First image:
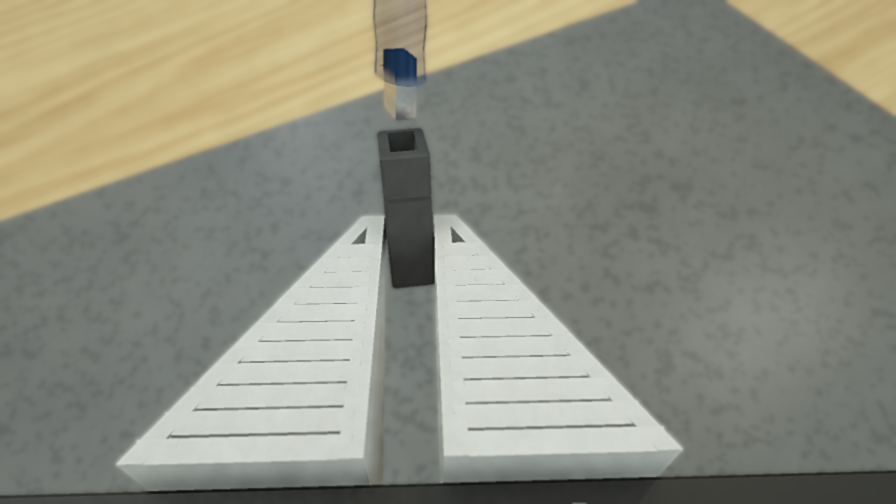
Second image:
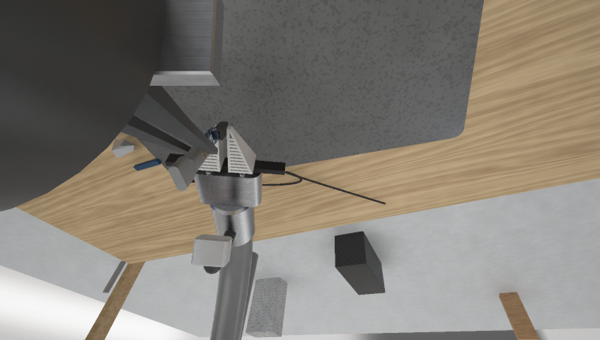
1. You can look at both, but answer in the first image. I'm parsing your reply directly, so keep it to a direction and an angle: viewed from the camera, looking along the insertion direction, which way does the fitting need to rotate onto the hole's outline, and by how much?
clockwise 13°
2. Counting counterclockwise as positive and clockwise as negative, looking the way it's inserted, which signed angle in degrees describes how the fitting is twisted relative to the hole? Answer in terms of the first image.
13°
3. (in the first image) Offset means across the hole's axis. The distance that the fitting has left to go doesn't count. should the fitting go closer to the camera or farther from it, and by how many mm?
closer to the camera, 3 mm
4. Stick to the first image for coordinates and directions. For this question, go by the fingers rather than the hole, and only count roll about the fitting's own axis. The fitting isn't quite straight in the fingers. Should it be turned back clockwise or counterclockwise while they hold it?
It should be turned back clockwise, 13 degrees.
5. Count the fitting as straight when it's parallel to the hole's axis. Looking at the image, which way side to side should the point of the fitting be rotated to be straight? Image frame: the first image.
Right
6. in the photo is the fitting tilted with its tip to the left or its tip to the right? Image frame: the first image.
left
